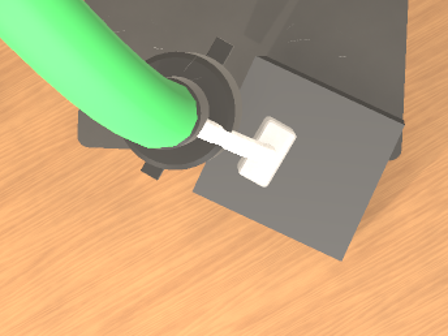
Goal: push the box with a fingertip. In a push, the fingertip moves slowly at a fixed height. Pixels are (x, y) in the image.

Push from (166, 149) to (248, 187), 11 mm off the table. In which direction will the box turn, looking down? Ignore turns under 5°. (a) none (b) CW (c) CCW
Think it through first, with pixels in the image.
In the image, it goes mostly right.
The center of mass is at (302, 154).
The push's line passes below the center of mass.
Pushing right, below the center of mass, turns it counterclockwise.
Answer: c
